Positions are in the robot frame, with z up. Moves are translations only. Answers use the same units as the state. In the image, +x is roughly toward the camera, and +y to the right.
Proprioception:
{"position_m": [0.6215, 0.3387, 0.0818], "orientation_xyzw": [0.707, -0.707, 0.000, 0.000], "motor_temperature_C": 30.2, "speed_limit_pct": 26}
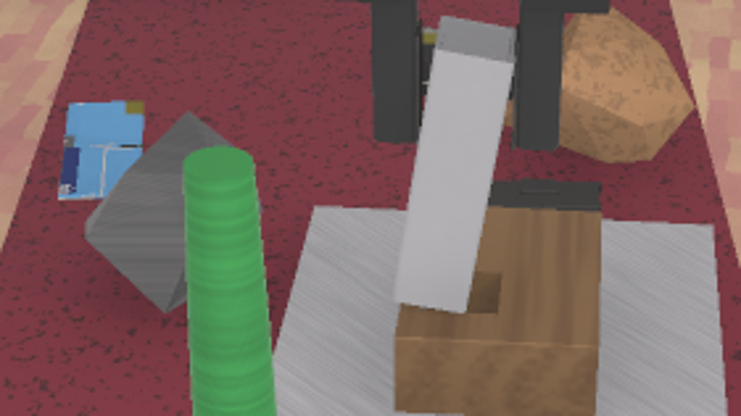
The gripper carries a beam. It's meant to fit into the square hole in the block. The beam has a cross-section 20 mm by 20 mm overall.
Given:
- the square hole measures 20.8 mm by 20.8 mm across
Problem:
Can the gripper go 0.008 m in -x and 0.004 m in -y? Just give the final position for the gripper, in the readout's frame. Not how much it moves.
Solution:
[0.6135, 0.3347, 0.0818]
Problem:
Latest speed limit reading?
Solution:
26%
